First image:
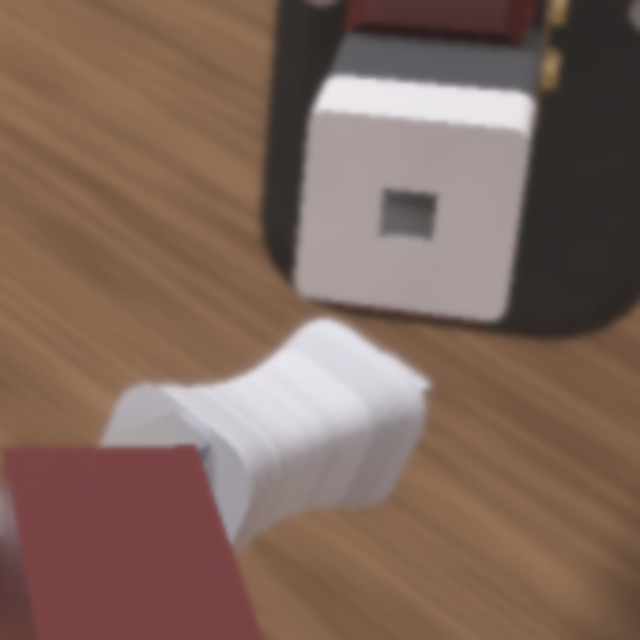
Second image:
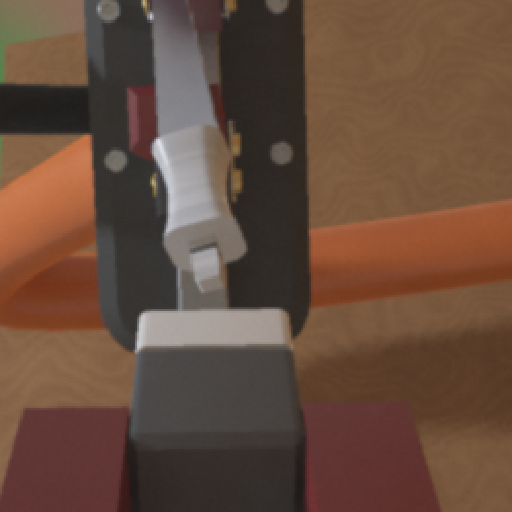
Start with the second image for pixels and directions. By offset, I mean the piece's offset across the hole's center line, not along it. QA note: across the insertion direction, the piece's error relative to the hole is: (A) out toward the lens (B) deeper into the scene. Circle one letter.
B
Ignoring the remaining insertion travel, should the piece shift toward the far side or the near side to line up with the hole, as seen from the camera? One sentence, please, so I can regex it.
It should shift toward the near side.
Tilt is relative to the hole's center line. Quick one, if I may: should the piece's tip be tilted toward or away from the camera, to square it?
Toward
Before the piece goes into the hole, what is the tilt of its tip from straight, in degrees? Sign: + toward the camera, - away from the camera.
-28°
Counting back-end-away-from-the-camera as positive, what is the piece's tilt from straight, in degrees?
-28 degrees
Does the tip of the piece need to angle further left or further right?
Further left
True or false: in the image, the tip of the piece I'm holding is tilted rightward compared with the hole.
True
